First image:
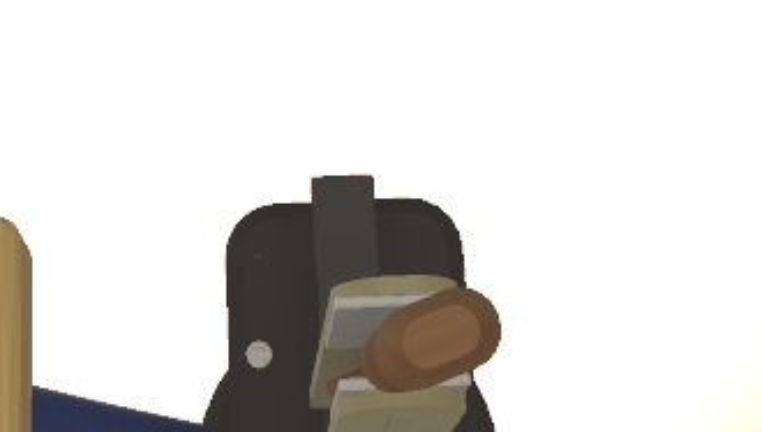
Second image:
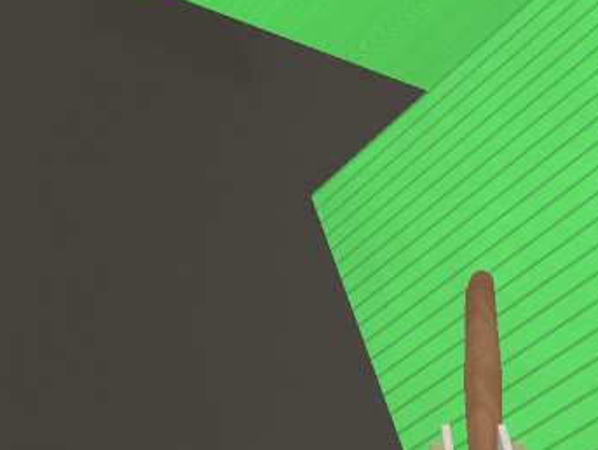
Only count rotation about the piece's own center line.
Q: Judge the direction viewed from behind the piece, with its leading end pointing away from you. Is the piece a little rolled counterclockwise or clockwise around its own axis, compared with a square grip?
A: clockwise

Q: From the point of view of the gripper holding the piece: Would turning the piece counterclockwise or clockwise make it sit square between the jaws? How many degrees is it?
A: 19° counterclockwise

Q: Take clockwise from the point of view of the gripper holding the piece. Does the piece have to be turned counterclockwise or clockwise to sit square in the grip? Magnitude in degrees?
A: 19° counterclockwise
